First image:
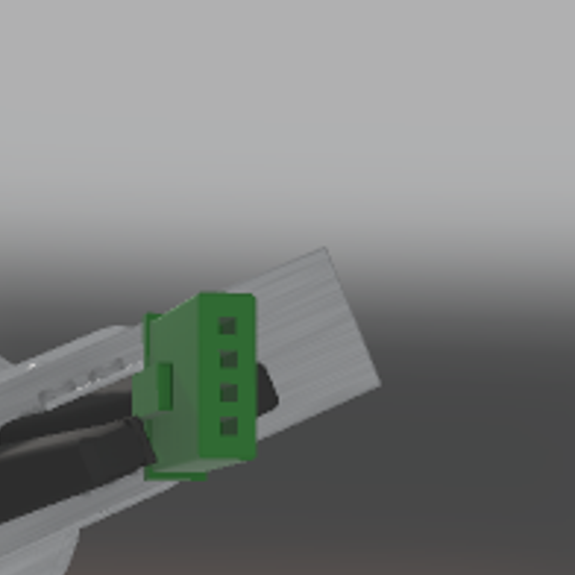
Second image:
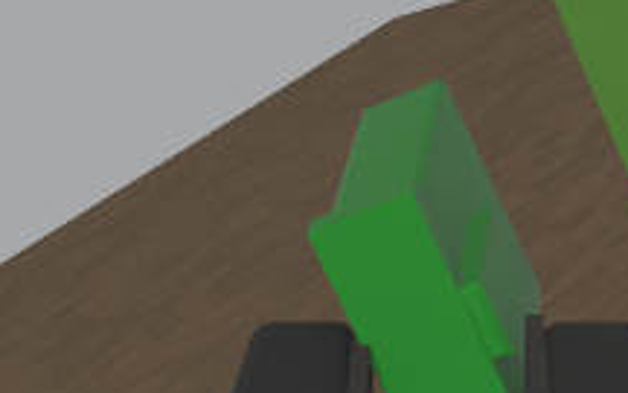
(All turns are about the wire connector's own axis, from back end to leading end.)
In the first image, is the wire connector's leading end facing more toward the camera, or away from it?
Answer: Toward
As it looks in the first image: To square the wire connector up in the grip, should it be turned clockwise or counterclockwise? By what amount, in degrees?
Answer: 24° counterclockwise
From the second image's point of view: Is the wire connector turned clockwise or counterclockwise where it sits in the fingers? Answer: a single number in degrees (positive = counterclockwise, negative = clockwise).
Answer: 24
